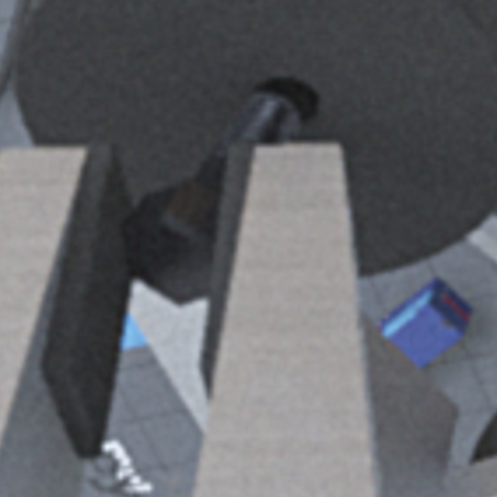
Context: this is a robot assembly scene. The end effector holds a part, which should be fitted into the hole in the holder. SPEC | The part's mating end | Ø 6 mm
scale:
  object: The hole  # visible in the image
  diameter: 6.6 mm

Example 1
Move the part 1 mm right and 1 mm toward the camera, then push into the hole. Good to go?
Not yet. Tilt the part's tail end 15° right and 10° away from the camera, pivoting on its tip. Then make that move, and guide it straight in.
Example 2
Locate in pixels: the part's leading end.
(273, 117)
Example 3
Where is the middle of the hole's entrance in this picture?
(286, 103)
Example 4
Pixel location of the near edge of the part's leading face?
(278, 95)
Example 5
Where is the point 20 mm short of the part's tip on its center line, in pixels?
(190, 234)
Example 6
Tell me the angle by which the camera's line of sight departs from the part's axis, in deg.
40°
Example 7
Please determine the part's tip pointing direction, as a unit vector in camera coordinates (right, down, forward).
[0.25, -0.60, 0.76]
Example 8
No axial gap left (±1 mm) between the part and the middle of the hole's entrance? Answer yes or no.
Yes
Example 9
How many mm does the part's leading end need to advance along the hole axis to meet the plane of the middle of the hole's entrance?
1 mm
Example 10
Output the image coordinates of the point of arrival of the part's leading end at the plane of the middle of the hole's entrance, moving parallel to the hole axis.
(274, 110)
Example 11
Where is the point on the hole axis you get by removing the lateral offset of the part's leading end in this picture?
(285, 110)
